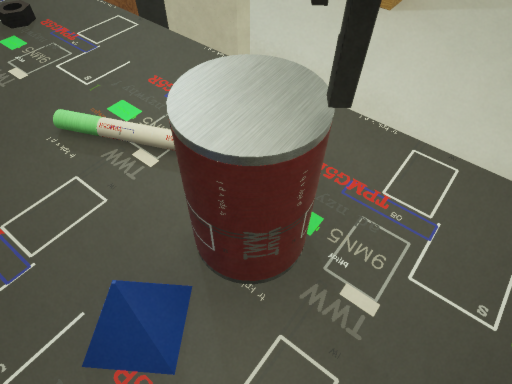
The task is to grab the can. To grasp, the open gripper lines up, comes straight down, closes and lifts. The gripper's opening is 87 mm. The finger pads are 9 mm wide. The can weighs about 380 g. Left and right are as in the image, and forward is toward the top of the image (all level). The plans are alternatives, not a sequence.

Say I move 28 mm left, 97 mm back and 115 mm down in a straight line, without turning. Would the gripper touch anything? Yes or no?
Yes

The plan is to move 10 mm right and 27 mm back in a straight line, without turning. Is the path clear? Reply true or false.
true

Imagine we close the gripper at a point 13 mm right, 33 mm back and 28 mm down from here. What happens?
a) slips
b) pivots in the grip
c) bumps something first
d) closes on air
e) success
d

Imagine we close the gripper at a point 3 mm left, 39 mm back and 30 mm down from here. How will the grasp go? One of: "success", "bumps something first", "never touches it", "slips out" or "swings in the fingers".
slips out

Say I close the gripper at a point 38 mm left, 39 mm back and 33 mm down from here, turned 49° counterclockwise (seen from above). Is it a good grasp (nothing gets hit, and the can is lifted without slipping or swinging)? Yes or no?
Yes

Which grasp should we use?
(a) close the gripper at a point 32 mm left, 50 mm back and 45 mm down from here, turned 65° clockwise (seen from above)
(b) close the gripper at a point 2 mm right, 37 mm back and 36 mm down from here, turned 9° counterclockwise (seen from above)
(a)

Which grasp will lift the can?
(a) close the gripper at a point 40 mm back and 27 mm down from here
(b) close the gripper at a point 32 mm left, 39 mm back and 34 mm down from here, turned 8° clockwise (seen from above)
(b)

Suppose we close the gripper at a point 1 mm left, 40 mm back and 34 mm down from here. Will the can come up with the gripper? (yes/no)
no

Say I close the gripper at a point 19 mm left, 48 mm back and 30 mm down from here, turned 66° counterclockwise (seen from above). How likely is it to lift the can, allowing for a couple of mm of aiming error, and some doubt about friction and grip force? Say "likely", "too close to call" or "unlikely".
unlikely

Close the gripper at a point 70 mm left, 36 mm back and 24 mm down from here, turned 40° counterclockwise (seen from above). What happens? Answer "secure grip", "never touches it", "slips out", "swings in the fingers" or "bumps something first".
bumps something first
